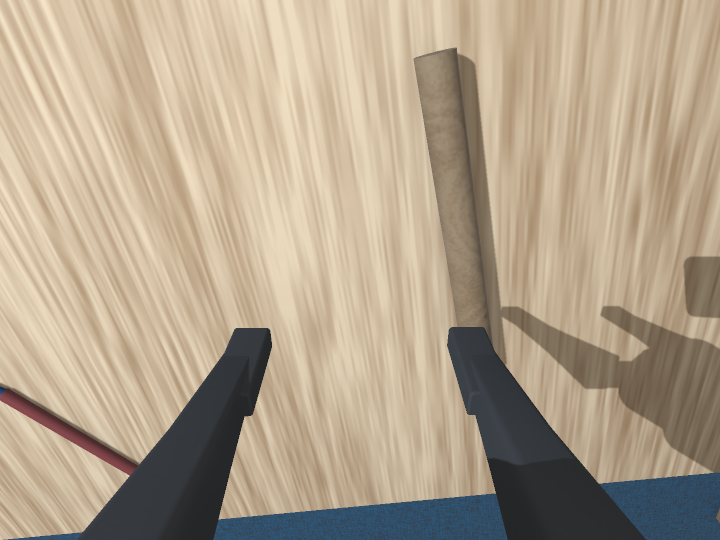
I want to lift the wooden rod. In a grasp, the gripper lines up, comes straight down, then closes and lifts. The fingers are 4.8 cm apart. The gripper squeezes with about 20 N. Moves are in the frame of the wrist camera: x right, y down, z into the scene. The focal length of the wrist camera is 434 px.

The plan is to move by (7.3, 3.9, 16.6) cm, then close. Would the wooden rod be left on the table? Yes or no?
No

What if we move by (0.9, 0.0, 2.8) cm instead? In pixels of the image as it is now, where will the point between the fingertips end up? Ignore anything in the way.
(385, 323)

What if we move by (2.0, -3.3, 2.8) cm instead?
(419, 224)

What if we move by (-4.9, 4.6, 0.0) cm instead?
(178, 506)

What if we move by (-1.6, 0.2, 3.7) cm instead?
(313, 327)

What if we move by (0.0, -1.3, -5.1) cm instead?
(359, 302)

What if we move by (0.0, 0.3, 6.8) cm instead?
(359, 320)

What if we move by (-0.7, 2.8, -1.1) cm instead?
(331, 458)

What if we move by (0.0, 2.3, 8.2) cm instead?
(359, 359)
